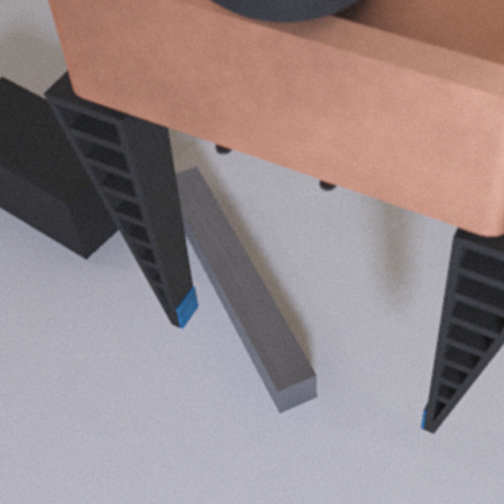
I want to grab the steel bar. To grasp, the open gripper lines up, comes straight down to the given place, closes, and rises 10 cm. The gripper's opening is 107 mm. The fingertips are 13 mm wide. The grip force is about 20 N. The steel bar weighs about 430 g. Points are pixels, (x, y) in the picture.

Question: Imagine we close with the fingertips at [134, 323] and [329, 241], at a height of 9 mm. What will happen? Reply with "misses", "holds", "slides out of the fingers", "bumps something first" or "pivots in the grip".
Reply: holds
